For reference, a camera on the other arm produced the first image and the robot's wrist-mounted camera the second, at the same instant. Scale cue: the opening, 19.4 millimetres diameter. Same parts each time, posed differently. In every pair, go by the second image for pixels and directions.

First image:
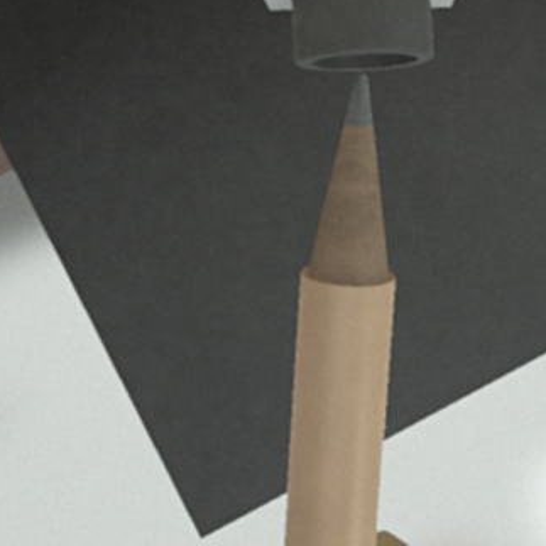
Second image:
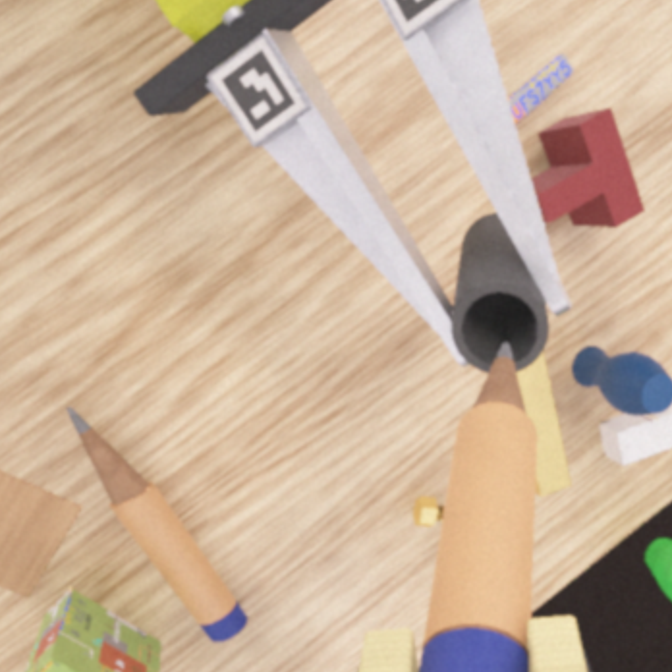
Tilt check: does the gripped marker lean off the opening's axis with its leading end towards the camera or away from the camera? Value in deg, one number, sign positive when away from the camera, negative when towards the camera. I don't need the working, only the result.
-8
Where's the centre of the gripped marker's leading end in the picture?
(505, 345)

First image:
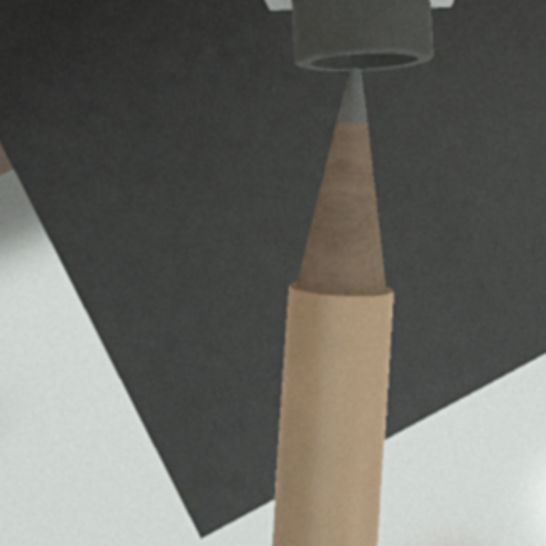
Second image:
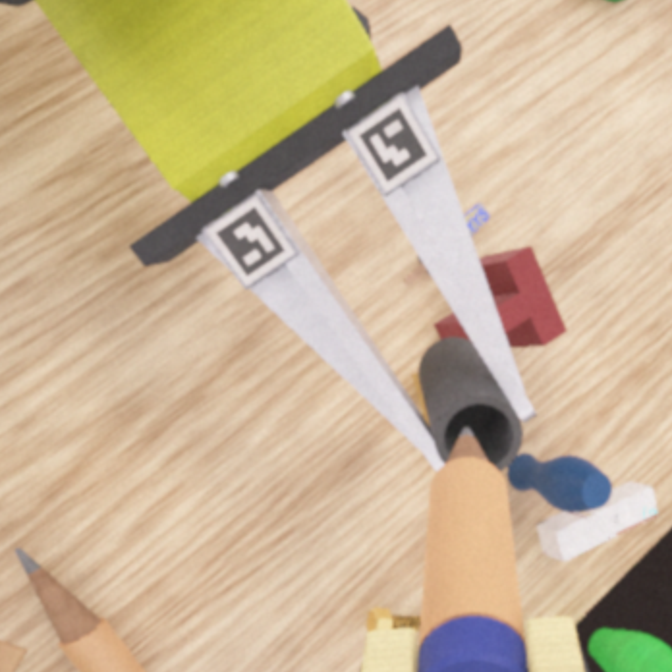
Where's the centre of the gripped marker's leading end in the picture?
(466, 430)
